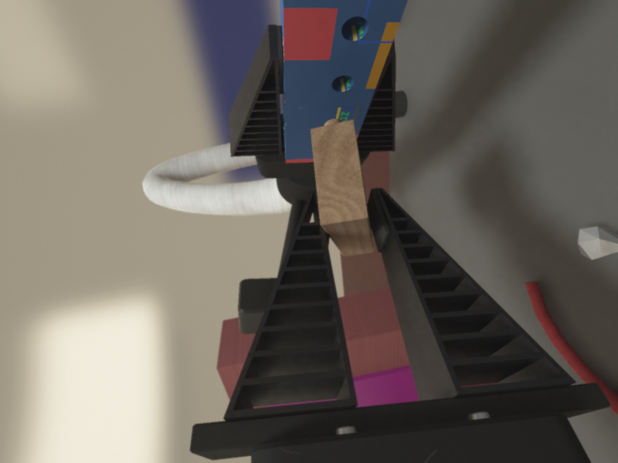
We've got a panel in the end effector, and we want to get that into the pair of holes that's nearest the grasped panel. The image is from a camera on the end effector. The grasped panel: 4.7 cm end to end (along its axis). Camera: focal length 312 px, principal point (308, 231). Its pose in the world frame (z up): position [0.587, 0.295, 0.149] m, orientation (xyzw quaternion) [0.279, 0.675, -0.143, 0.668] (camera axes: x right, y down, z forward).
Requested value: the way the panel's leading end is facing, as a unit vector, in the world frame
[-0.31, -0.94, -0.10]
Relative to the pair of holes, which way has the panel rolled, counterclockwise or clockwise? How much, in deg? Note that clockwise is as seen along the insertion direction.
counterclockwise, 17°
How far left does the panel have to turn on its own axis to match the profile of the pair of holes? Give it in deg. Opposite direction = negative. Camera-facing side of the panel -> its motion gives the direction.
-17
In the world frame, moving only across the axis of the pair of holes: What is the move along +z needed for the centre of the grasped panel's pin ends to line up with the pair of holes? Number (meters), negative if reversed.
0.002
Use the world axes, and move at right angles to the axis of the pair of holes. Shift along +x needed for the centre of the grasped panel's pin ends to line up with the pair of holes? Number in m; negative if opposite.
-0.006
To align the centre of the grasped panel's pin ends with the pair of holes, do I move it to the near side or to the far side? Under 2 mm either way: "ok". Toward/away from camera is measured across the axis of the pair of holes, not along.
near side
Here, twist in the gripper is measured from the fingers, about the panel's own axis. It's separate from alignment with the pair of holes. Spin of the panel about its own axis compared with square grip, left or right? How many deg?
left, 17°
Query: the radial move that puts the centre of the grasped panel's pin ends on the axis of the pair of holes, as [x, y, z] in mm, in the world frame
[-5.8, 1.7, 1.5]
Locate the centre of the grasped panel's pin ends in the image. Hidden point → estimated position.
(340, 148)
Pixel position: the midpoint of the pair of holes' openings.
(335, 115)
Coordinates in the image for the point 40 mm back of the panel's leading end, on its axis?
(350, 225)
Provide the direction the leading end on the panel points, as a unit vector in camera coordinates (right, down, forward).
[-0.09, -0.96, 0.28]
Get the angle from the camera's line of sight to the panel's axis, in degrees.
59°
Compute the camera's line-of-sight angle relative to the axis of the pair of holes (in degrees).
54°
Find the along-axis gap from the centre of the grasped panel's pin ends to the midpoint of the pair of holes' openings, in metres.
0.015 m
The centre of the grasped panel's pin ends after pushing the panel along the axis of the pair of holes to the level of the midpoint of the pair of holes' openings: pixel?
(337, 123)
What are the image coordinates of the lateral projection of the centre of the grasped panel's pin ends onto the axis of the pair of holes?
(338, 141)
